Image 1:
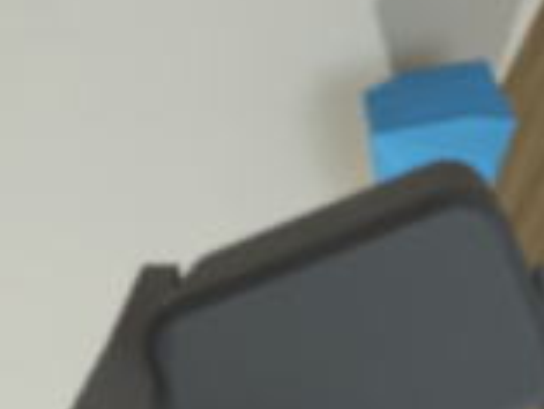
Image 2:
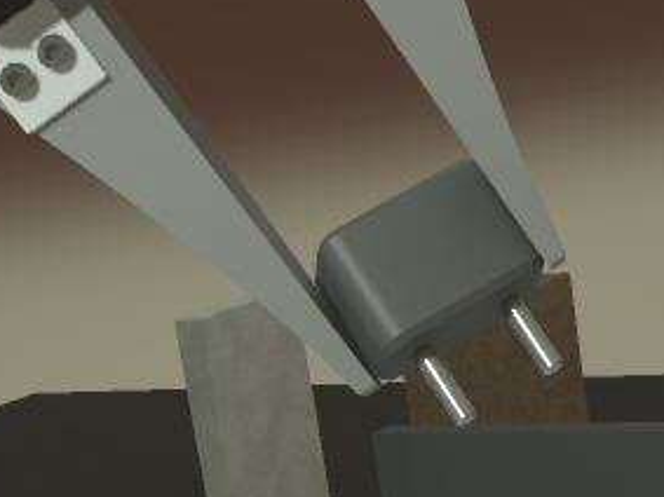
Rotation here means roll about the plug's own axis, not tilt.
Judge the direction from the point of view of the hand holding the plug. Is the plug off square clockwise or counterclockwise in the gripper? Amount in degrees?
counterclockwise, 23 deg

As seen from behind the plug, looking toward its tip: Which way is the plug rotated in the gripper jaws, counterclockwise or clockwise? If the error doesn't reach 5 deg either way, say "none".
counterclockwise
